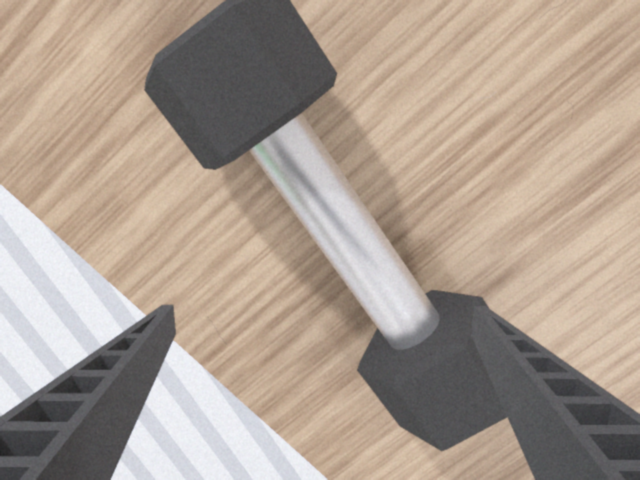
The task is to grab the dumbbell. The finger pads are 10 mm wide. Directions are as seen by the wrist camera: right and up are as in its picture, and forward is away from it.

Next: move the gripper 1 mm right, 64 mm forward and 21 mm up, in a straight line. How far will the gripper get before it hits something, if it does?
All the way

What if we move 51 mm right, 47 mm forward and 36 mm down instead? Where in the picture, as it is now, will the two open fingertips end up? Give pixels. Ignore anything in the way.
(337, 394) and (569, 396)

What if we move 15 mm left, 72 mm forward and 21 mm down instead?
(184, 343) and (391, 344)

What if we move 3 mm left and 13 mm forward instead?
(175, 313) and (451, 314)

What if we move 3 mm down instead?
(174, 328) and (472, 329)

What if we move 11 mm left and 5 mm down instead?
(140, 337) and (437, 338)

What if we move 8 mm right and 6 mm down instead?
(201, 338) and (499, 340)
